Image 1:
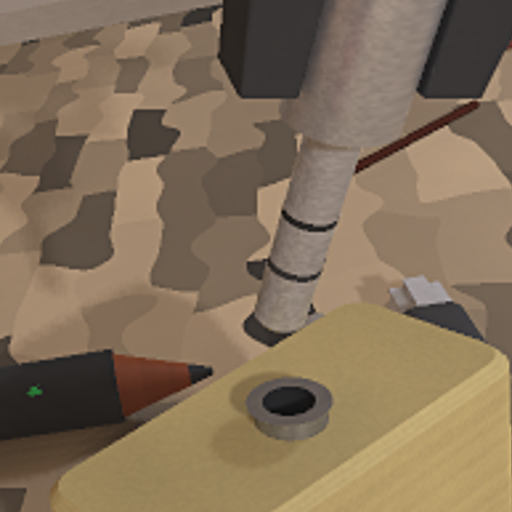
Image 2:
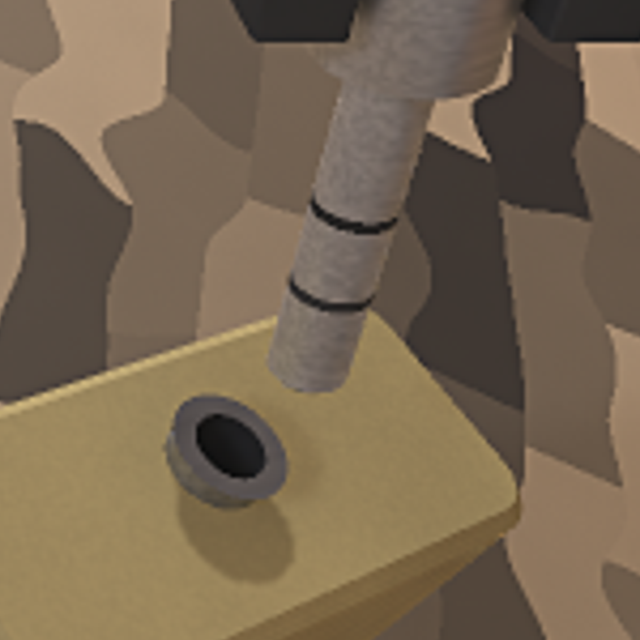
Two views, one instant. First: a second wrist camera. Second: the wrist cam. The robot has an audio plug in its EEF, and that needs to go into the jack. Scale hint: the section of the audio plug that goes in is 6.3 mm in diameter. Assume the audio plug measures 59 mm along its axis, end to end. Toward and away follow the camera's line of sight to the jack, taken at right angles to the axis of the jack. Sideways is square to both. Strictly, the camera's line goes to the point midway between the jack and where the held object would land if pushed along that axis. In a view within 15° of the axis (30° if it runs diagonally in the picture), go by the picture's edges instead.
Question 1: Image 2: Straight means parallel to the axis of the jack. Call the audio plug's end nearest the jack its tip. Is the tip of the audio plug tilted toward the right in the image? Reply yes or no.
yes
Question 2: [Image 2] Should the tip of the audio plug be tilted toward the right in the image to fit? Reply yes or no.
no
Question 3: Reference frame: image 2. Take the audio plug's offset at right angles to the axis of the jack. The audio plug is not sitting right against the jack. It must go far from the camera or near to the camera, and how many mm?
Far from the camera, by 1 mm.
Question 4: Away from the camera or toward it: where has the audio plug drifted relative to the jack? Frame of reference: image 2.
Toward it
